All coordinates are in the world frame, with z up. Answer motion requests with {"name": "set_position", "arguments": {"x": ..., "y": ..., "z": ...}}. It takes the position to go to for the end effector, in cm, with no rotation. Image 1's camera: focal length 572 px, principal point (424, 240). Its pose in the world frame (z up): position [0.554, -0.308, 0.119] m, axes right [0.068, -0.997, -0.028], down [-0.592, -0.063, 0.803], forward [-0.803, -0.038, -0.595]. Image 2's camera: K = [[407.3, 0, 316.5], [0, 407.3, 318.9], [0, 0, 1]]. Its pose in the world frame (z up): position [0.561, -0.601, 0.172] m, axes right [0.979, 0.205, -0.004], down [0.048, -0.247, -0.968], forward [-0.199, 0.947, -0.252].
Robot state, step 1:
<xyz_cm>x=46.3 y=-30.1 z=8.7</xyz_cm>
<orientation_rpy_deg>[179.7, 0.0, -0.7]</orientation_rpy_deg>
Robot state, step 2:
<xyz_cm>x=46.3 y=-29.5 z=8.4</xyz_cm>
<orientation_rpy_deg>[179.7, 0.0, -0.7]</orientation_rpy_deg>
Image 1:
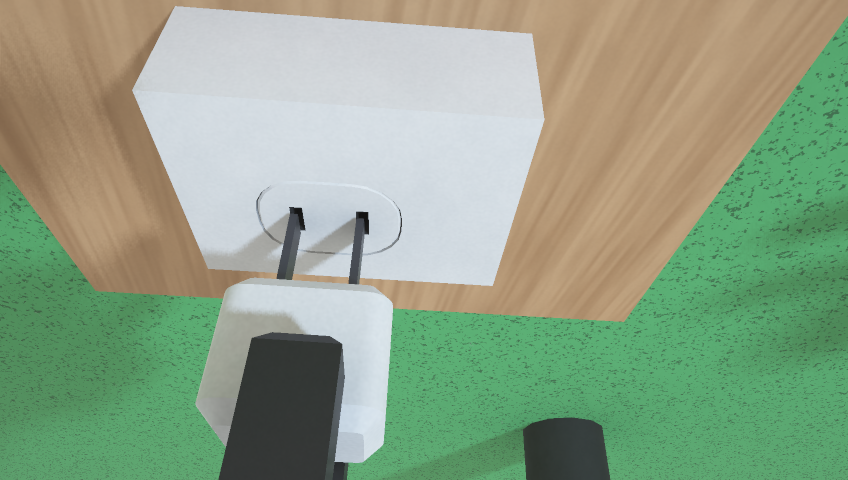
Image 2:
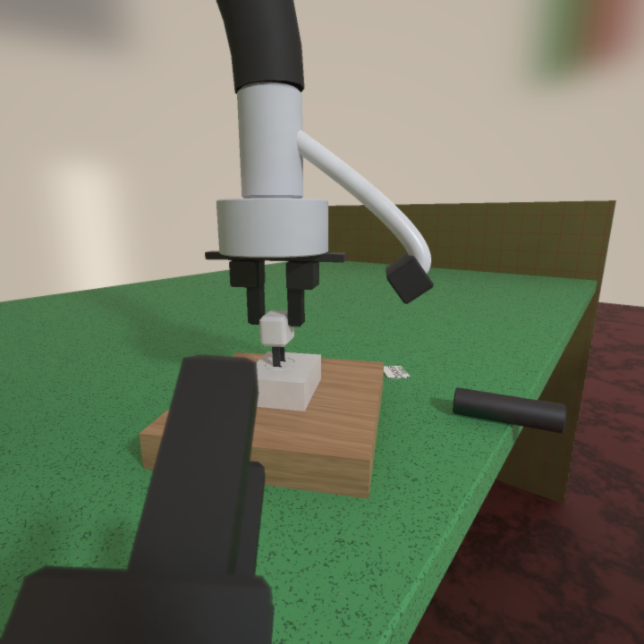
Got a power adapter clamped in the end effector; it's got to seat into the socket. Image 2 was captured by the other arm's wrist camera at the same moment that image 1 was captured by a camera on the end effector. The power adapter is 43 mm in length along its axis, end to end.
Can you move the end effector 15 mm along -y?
{"name": "set_position", "arguments": {"x": 46.3, "y": -31.0, "z": 8.4}}
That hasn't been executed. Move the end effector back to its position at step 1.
{"name": "set_position", "arguments": {"x": 46.3, "y": -30.1, "z": 8.7}}
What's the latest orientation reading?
[179.7, 0.0, -0.7]
